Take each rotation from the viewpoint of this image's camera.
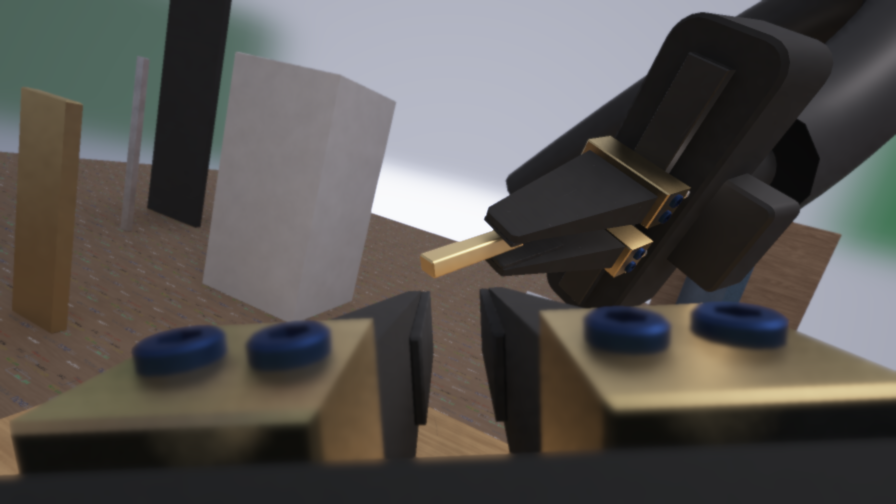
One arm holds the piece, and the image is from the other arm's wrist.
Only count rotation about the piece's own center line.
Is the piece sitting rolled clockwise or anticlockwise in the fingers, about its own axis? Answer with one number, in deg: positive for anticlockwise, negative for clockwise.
23.0
